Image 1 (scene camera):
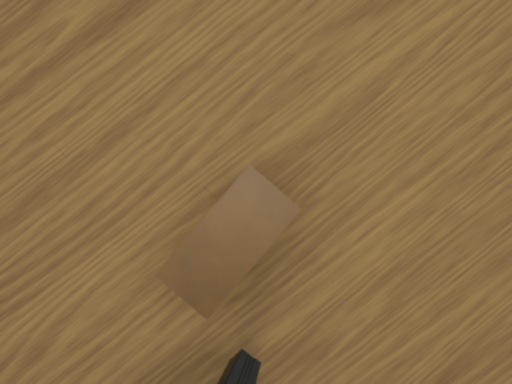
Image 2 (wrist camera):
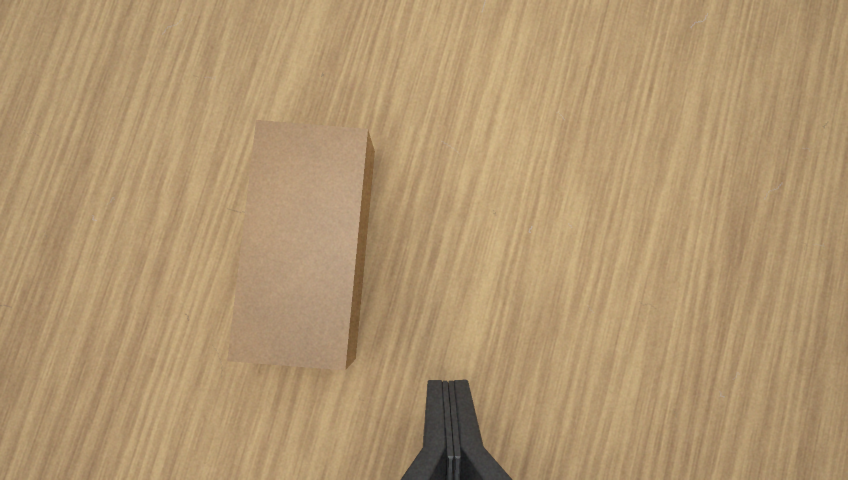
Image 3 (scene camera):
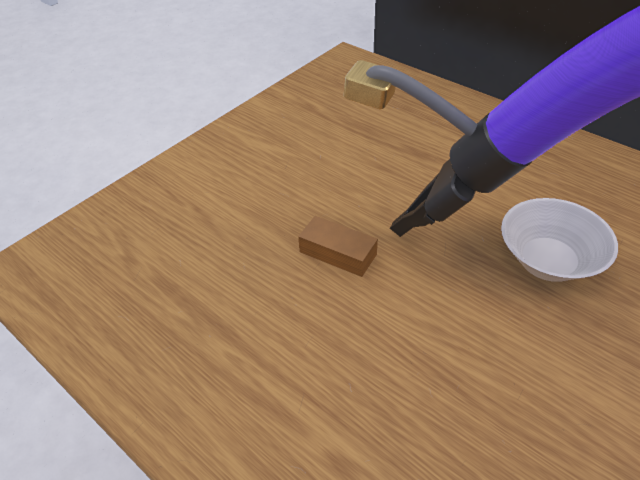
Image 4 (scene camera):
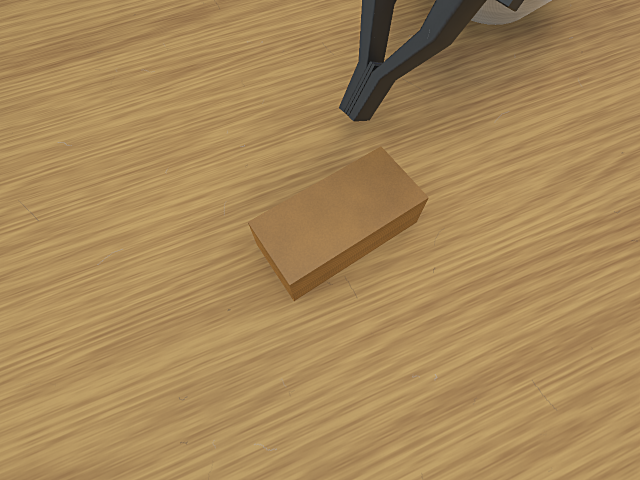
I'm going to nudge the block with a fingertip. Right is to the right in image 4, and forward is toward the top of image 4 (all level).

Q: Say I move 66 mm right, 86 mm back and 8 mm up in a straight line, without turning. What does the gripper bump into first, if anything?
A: Nothing
